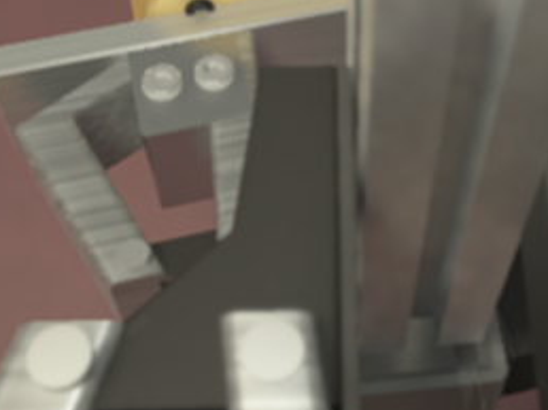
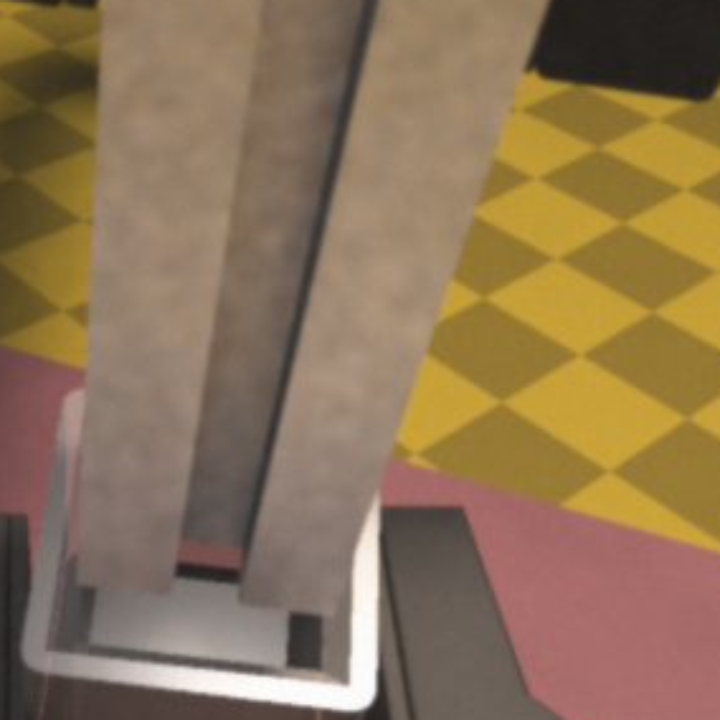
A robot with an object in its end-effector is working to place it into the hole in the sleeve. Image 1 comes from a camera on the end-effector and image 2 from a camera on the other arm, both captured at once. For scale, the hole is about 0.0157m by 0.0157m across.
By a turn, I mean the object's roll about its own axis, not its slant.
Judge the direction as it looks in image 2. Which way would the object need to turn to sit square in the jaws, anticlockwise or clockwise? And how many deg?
5 degrees clockwise
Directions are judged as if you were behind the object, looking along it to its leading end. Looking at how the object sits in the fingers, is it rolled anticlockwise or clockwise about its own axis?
anticlockwise
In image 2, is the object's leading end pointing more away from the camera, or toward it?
away
